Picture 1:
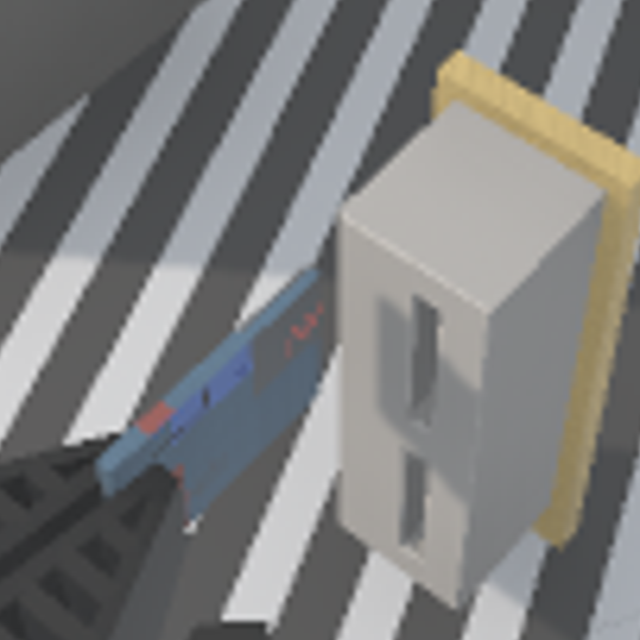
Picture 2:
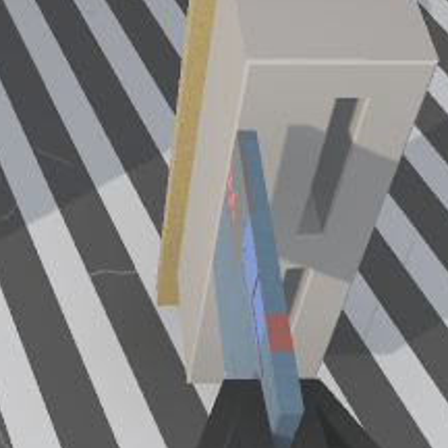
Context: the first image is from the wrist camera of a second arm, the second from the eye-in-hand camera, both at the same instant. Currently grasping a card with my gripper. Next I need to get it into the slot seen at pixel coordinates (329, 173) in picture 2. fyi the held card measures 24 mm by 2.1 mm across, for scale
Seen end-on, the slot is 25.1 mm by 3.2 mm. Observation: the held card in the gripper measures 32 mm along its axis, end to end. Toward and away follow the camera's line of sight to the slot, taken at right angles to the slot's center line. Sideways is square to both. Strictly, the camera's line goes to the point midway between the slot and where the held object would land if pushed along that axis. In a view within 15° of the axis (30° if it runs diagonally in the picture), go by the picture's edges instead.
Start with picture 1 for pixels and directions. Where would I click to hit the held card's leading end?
[314, 331]
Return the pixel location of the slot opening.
[422, 367]
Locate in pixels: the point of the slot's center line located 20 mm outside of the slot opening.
[305, 489]
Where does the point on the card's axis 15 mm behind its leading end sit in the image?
[224, 418]
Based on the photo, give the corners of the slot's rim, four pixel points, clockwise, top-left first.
[414, 295], [437, 311], [429, 432], [407, 417]
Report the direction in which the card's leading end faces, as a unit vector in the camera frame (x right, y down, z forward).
[0.64, -0.58, 0.51]
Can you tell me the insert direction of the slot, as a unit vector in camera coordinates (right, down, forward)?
[0.63, -0.59, 0.50]
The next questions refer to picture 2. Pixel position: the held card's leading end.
[232, 200]
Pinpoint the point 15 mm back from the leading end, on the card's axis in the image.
[247, 312]
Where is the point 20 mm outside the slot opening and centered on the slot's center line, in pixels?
[364, 321]
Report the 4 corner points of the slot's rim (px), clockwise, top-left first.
[338, 100], [366, 100], [322, 236], [297, 236]
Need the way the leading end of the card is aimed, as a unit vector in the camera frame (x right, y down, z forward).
[-0.03, -0.73, 0.68]
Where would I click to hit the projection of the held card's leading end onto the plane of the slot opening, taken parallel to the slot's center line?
[228, 172]
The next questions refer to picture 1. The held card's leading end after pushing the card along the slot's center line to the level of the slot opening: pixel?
[337, 308]
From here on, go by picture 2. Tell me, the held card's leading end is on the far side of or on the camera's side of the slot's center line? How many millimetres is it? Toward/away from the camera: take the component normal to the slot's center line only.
4 mm to the camera's side
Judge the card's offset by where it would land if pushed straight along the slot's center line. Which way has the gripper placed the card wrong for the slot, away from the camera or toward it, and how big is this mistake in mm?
Toward the camera, 4 mm.
